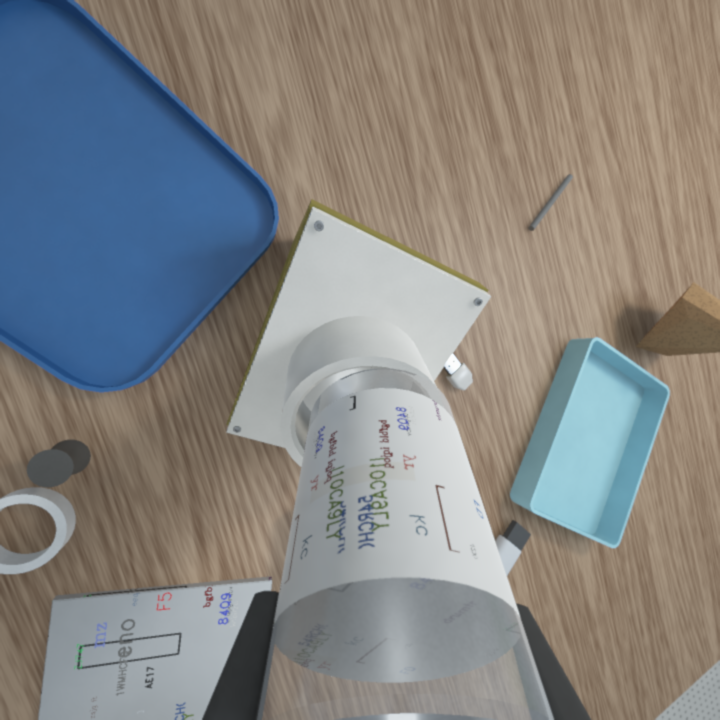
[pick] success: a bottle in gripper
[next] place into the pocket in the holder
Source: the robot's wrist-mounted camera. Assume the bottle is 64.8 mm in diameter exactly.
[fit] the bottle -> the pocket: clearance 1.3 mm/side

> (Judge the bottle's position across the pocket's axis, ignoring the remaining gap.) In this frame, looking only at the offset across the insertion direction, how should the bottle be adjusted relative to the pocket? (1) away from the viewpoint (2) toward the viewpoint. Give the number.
1

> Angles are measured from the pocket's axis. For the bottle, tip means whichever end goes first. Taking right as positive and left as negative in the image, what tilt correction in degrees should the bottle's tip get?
-6°

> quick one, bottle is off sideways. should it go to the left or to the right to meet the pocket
to the left

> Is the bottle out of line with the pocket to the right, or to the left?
right

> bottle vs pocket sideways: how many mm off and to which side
8.0 mm, right
